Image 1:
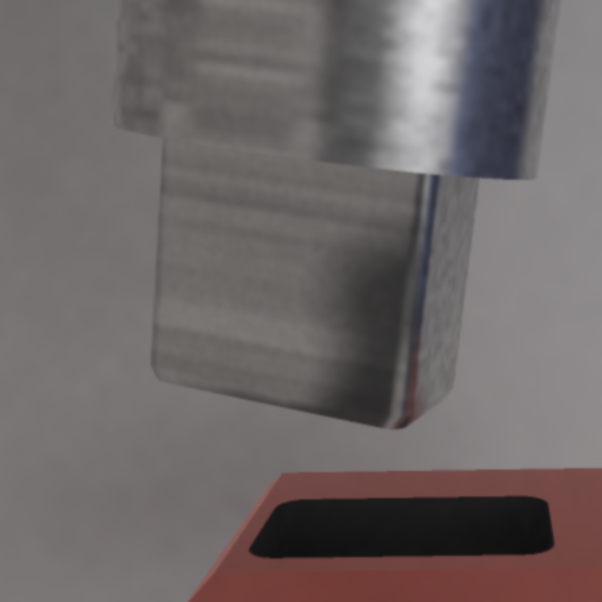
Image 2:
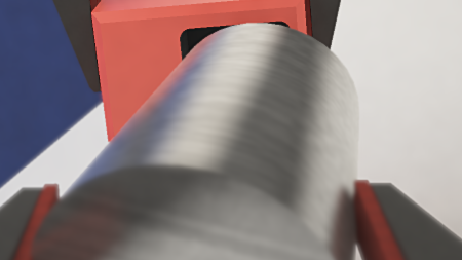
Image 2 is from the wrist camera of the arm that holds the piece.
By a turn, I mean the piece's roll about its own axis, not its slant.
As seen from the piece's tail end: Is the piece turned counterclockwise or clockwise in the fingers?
Clockwise
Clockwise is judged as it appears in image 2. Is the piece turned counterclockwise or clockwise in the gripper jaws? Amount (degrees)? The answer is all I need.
Clockwise, 11 degrees
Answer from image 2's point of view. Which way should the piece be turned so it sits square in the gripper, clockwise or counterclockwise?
Counterclockwise
